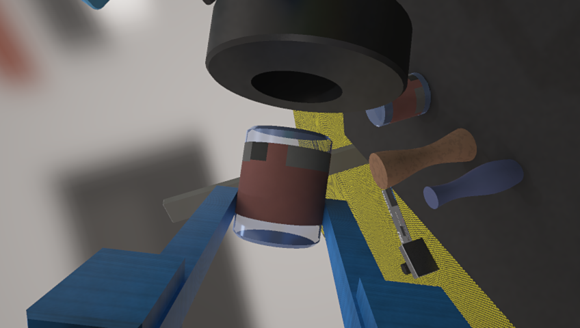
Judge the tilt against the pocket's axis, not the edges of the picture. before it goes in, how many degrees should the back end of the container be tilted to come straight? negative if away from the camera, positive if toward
+2.6°
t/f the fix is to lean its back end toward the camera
true
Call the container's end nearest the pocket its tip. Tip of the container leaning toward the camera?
Yes
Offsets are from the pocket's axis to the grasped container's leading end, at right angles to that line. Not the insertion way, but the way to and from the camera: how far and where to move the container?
6.8 mm closer to the camera
